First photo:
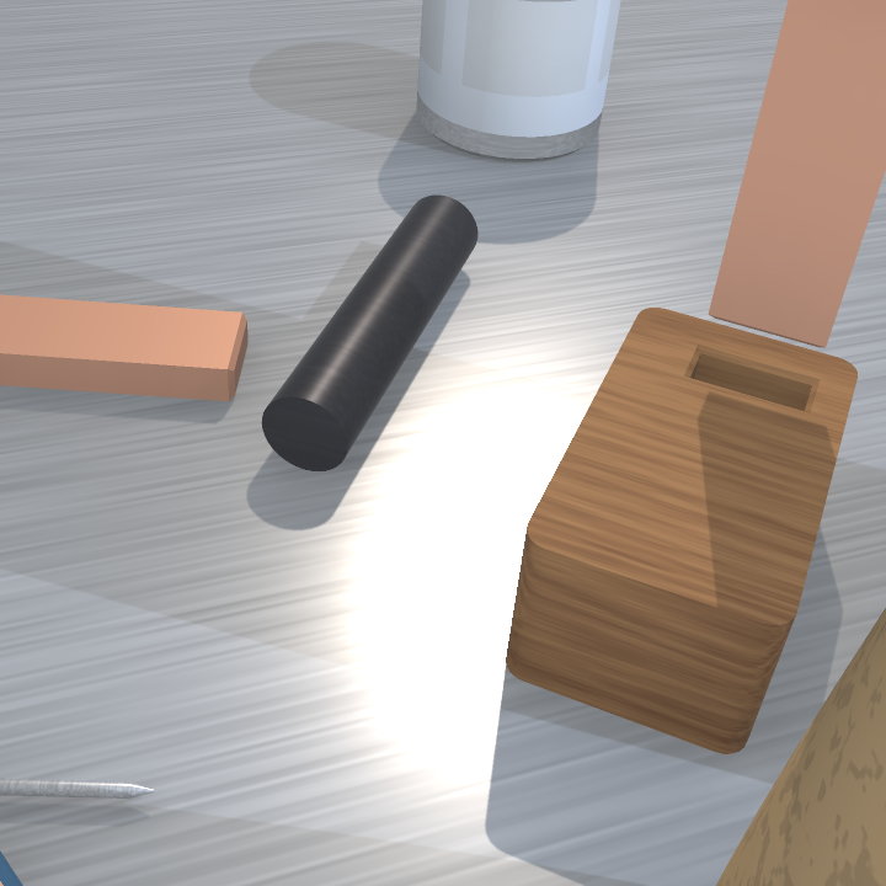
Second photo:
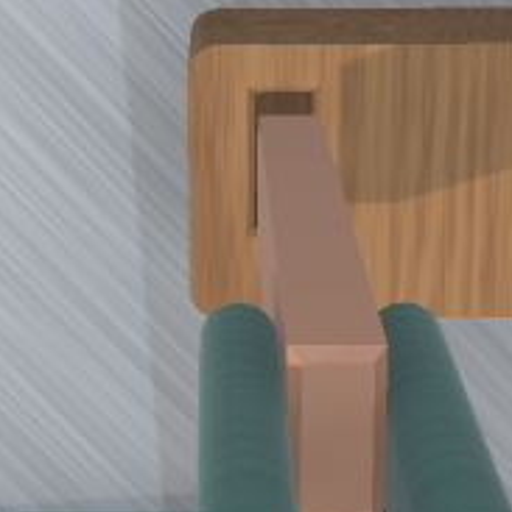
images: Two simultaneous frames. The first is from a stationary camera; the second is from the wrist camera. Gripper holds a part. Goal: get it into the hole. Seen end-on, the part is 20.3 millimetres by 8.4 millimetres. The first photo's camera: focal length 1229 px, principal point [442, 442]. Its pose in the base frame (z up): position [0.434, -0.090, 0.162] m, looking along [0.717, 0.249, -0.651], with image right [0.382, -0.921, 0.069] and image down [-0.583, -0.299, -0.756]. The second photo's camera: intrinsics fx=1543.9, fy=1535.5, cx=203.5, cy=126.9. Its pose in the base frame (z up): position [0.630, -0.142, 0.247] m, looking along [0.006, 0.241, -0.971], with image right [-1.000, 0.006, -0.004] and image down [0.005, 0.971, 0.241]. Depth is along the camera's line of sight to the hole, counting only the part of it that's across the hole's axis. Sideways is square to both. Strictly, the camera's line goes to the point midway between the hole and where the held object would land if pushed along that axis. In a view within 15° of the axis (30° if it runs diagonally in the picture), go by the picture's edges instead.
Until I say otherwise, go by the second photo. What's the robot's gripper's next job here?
It's lined up and straight, so slide it straight in.
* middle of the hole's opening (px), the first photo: [752, 377]
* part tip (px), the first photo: [769, 323]
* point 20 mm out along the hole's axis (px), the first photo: [779, 284]
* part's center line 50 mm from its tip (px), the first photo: [852, 44]
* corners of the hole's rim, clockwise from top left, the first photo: [701, 348], [813, 381], [805, 408], [690, 374]
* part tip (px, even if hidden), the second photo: [288, 184]
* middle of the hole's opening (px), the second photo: [284, 163]
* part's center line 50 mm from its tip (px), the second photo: [311, 314]
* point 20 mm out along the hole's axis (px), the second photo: [291, 202]
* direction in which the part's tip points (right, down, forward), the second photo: [0.00, -0.24, 0.97]
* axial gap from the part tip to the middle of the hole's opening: 12 mm
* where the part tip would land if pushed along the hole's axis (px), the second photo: [284, 162]
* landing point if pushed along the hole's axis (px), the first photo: [753, 378]
